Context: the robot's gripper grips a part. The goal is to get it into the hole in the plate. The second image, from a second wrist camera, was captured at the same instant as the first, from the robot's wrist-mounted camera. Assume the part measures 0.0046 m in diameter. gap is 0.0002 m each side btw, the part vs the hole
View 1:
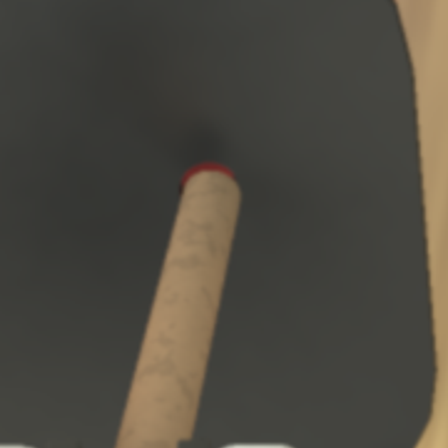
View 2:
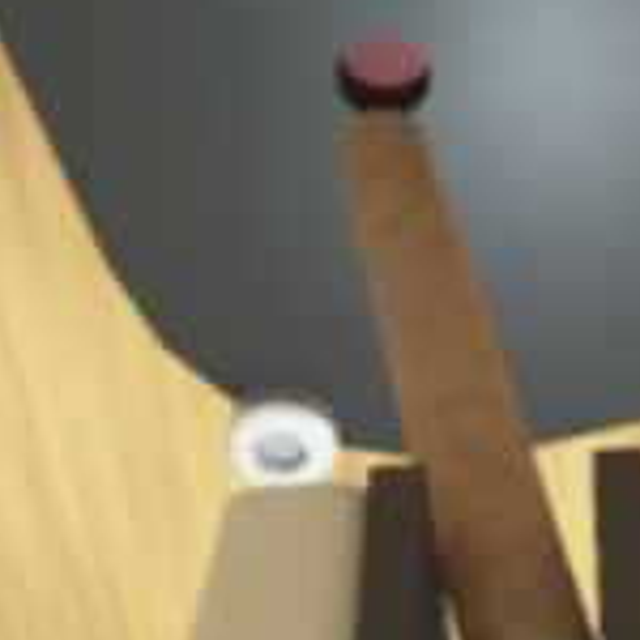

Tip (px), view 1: (212, 195)
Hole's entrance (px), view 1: (208, 189)
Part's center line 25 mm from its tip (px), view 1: (165, 391)
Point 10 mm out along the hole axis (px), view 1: (214, 248)
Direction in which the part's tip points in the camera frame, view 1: [0.19, -0.64, 0.74]
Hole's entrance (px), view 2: (383, 77)
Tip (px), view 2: (383, 153)
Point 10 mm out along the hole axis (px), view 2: (373, 179)
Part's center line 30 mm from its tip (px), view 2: (478, 478)
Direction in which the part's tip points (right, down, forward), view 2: [-0.15, -0.50, 0.85]
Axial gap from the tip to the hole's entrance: 5 mm
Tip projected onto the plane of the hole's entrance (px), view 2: (387, 108)
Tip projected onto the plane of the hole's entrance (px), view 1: (209, 170)
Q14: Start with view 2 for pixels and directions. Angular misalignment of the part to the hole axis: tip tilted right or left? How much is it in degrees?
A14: Left, 9°
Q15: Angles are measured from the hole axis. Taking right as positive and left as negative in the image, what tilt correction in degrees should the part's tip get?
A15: 9°
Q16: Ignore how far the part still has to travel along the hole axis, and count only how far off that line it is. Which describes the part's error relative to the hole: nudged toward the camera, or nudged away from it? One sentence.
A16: It's nudged away from the camera.
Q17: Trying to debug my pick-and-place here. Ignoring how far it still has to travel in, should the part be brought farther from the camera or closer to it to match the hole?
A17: Closer
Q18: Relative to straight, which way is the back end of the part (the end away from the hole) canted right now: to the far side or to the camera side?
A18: Camera side
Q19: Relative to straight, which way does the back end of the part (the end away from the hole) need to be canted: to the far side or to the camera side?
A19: Far side
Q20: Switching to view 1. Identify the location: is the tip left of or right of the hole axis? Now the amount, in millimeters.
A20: 0 mm
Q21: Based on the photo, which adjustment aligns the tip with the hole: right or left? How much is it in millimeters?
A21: 0 mm
